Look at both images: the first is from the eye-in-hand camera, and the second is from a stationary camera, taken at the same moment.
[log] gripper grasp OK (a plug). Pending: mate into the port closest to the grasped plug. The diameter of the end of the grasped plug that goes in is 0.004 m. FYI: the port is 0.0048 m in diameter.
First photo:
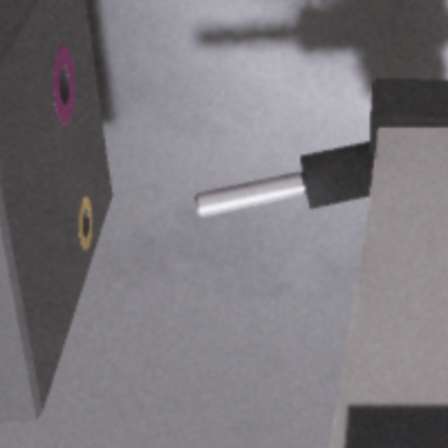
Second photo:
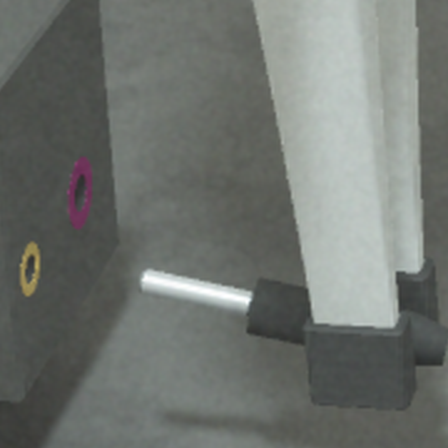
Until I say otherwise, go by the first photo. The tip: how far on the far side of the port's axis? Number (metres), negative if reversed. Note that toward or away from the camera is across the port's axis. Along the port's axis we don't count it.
0.0002

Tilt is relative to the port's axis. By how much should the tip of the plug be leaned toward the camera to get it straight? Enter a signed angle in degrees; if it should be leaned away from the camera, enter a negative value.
-6.4°

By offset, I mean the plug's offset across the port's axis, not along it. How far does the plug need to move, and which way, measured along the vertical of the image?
1.9 mm toward the bottom

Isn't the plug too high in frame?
Yes
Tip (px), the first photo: (195, 205)
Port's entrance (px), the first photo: (85, 223)
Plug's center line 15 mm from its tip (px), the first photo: (287, 186)
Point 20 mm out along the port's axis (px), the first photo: (211, 216)
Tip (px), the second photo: (140, 281)
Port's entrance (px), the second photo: (30, 269)
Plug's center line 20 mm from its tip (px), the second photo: (265, 308)
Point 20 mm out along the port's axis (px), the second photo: (152, 280)
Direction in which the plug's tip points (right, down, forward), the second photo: [-0.98, -0.21, 0.04]
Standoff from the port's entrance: 0.0176 m
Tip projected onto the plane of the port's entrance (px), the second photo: (33, 270)
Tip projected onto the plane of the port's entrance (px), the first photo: (86, 211)
